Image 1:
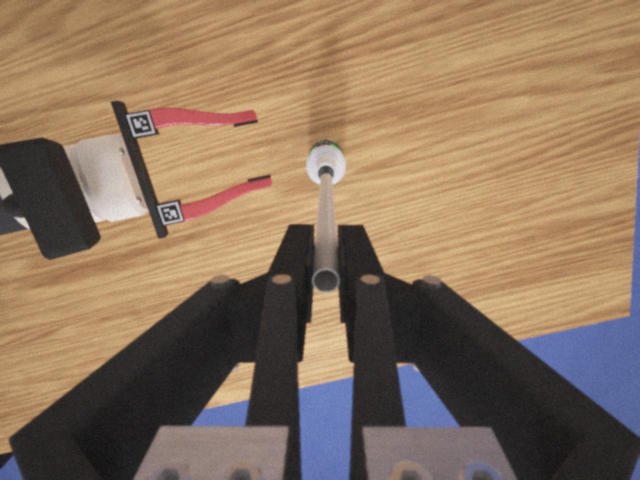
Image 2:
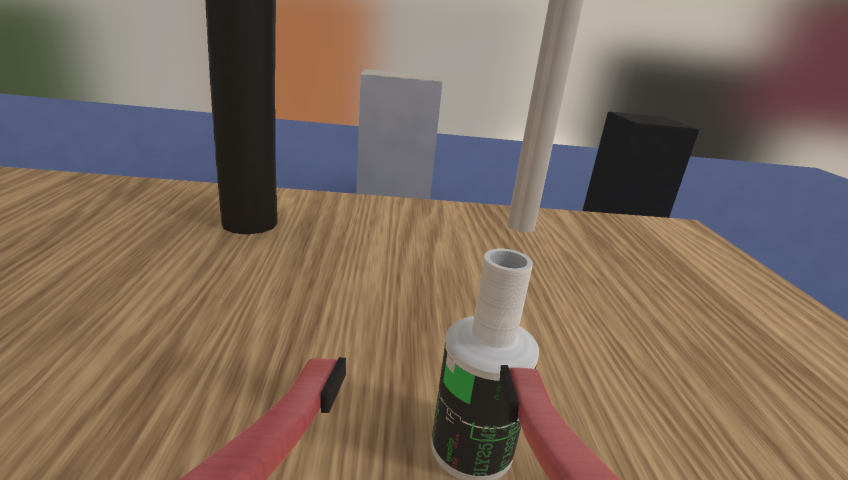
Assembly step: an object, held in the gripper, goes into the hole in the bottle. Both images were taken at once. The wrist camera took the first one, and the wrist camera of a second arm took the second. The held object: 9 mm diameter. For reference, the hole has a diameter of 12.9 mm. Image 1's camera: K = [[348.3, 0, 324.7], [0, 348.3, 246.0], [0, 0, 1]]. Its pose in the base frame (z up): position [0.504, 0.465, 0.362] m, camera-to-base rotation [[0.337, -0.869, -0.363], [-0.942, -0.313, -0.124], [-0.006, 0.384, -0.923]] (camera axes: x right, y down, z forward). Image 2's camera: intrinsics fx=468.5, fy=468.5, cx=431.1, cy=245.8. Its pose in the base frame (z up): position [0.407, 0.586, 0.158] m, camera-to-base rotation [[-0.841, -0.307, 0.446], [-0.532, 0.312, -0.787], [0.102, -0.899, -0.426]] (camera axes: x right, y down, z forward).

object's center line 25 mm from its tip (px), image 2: (535,152)
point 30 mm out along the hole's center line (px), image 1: (325,181)
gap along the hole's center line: 12.3 mm
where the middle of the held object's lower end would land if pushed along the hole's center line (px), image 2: (514,260)
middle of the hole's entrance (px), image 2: (508,259)
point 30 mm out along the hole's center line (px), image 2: (525,174)
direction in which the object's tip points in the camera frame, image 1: [0.00, -0.38, 0.92]
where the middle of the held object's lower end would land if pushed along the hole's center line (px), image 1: (326,176)
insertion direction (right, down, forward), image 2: [-0.10, 0.90, 0.43]
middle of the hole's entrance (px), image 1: (325,173)
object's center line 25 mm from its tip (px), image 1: (326,186)
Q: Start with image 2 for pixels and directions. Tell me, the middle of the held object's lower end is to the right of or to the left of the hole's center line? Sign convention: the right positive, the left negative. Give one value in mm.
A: 1.9
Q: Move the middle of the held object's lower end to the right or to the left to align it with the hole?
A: left
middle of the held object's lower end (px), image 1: (326,179)
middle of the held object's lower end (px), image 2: (520,226)
